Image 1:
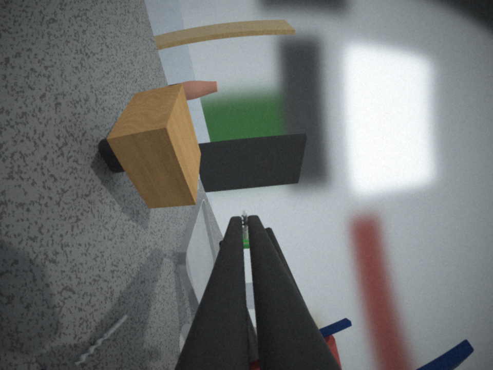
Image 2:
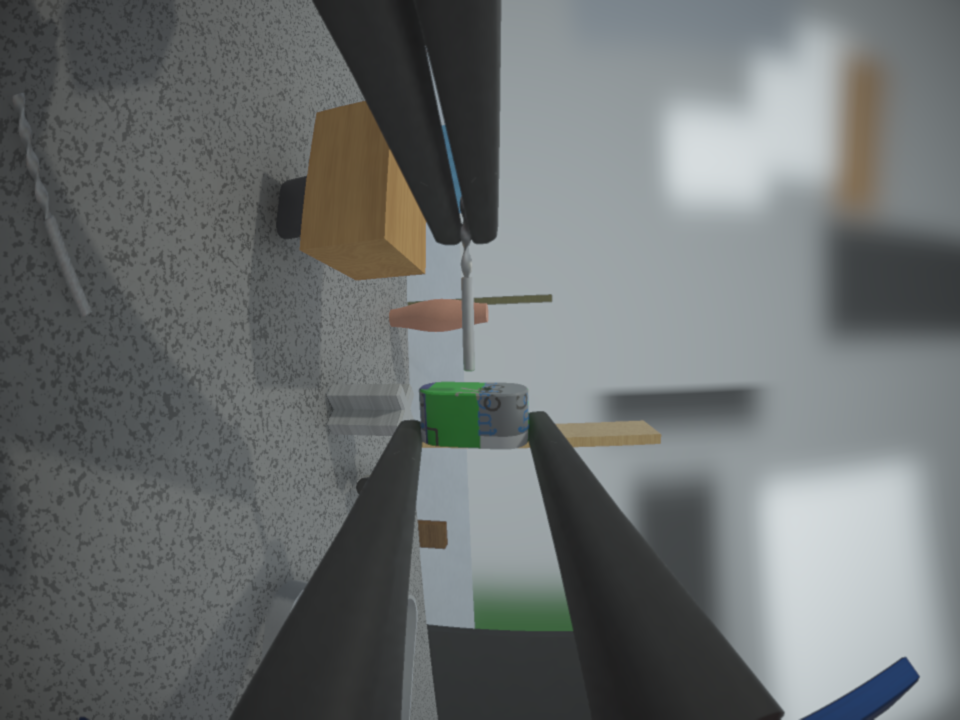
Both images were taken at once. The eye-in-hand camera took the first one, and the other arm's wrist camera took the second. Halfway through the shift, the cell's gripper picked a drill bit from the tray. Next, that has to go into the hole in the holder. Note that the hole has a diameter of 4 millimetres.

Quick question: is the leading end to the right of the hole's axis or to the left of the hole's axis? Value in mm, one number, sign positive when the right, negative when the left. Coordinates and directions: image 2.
-4.2

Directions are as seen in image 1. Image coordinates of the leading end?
(245, 238)

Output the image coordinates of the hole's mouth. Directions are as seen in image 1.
(251, 237)

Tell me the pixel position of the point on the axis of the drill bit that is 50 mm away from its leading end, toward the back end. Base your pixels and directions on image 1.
(244, 217)

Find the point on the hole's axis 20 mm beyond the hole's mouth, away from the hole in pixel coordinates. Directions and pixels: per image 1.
(251, 231)

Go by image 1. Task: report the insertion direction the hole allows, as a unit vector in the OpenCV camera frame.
[0.01, 0.44, 0.90]

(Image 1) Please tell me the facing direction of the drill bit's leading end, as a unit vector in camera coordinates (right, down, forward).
[0.01, 0.44, 0.90]

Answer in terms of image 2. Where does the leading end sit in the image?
(469, 370)

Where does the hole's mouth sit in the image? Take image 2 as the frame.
(484, 388)

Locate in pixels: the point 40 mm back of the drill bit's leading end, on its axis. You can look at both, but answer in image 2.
(465, 226)

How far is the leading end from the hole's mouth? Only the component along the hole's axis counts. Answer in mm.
5.5 mm

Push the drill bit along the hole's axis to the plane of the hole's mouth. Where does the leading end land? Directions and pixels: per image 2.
(469, 389)

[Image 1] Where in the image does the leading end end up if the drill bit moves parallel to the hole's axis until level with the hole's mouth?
(245, 239)

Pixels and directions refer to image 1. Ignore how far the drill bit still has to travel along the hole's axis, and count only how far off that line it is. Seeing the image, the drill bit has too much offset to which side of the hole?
The left

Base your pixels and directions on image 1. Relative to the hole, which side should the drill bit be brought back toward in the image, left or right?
Right

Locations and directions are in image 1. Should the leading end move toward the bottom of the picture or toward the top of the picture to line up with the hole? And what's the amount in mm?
up, 1.6 mm
